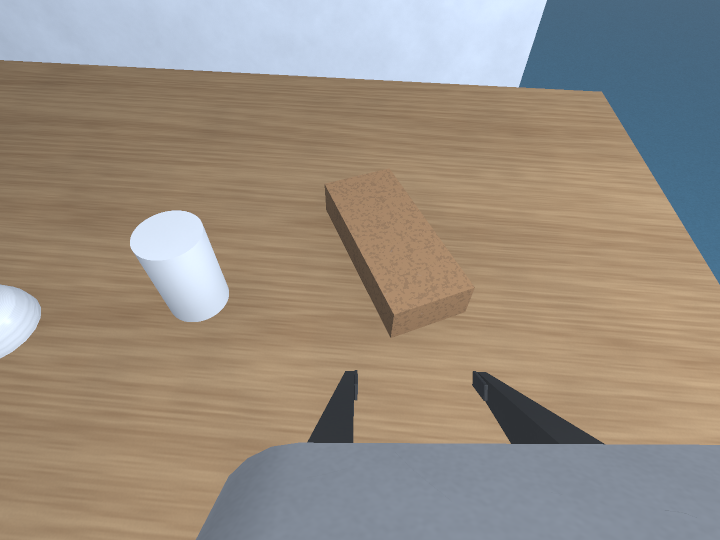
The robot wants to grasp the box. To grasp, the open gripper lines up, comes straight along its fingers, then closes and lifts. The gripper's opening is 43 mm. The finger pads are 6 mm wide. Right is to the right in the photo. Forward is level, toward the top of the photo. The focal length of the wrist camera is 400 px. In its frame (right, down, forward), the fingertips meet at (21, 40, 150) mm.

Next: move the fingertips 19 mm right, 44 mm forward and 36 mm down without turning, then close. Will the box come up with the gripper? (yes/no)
no

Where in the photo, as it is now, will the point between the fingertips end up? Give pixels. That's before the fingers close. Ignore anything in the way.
(436, 327)

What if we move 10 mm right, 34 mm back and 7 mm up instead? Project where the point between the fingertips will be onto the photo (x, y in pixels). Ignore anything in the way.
(459, 471)

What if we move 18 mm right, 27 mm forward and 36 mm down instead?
(437, 358)

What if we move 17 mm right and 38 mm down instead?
(443, 413)

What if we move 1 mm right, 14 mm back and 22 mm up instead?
(429, 389)
